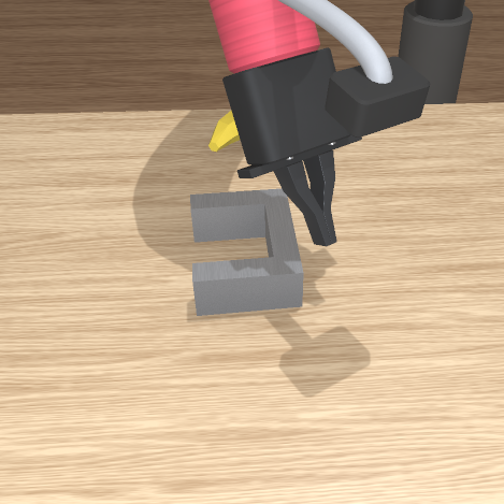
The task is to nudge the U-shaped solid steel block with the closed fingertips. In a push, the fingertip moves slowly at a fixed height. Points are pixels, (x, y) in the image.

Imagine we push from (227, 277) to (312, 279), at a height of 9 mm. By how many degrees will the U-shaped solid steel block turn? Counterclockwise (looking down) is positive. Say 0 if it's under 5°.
16
